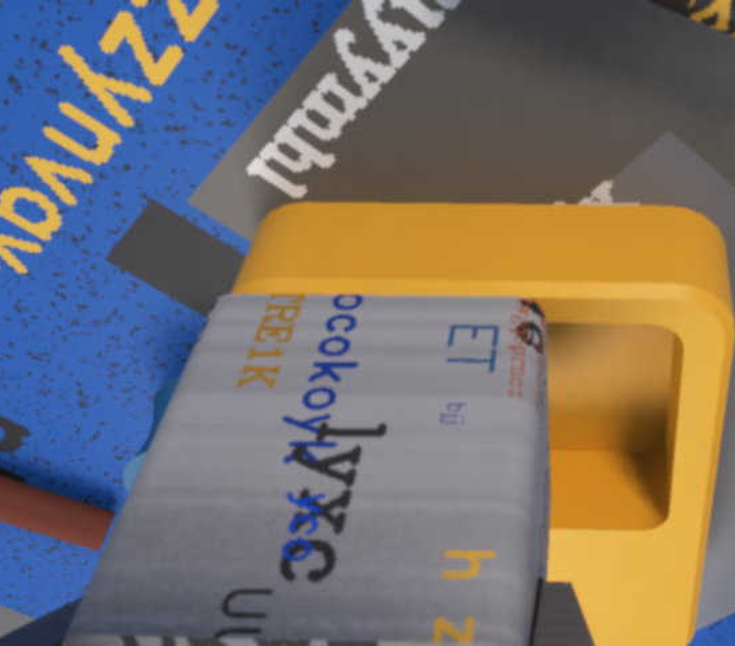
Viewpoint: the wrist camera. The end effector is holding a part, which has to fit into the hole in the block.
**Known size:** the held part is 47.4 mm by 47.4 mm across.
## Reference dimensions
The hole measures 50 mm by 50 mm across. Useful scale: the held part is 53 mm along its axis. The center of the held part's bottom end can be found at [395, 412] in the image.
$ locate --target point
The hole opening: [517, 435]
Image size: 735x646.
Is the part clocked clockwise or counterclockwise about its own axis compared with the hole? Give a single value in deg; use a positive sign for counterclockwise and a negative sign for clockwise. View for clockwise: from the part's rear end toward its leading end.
-0.3
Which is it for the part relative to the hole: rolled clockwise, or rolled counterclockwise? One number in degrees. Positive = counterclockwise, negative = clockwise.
-0.3
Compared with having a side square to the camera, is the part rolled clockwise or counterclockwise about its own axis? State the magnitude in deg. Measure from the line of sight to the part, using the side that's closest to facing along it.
15.0° counterclockwise
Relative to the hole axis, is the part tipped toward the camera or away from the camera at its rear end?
toward
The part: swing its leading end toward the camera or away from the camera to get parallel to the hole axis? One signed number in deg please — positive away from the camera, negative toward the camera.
-2.3
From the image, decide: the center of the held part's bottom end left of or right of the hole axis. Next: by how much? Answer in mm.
19.4 mm left
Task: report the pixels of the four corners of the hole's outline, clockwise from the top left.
[334, 318], [686, 324], [667, 531], [383, 524]
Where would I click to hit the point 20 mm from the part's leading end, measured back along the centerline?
[372, 517]
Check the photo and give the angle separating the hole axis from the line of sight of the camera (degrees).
50.3
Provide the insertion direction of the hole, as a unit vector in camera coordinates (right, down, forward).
[0.05, -0.69, 0.73]
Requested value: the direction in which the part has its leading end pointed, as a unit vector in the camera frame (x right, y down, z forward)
[0.03, -0.66, 0.75]
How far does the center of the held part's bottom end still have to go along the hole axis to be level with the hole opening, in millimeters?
1.3 mm
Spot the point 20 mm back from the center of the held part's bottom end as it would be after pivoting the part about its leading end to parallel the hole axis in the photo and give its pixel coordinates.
[371, 520]
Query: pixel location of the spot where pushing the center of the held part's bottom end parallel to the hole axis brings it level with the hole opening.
[396, 406]
